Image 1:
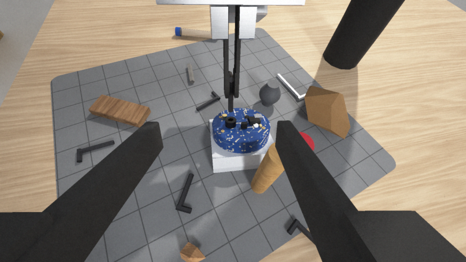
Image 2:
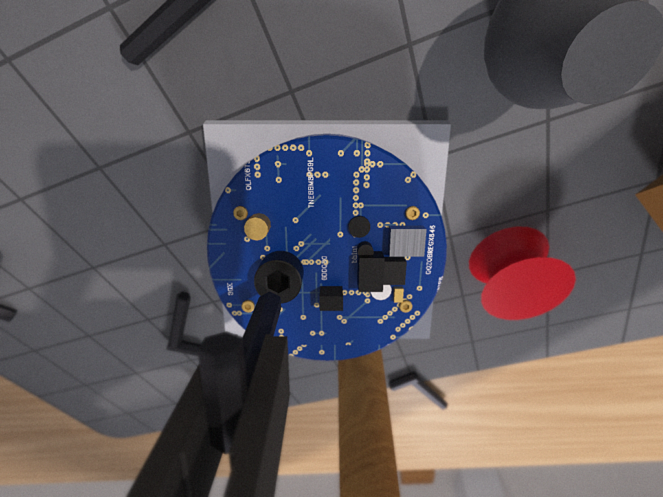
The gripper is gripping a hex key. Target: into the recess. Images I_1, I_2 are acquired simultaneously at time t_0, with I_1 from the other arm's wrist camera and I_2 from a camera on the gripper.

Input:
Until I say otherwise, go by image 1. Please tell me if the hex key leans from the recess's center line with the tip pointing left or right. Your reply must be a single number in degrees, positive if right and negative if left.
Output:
0.1

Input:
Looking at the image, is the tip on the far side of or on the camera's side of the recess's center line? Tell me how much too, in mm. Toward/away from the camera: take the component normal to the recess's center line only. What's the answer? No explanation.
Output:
0.0 mm
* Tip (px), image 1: x=230, y=111
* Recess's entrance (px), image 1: x=230, y=119
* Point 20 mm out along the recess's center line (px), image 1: x=230, y=105
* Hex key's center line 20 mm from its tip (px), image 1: x=230, y=96
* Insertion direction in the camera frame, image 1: [-0.02, 0.78, 0.62]
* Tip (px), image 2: x=270, y=301
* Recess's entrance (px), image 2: x=277, y=283
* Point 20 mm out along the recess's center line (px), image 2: x=265, y=317
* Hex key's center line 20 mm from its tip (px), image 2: x=255, y=346
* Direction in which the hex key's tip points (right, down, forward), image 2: [0.00, -0.32, 0.95]
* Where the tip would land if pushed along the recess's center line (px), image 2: x=277, y=282
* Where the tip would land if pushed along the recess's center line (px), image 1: x=230, y=119
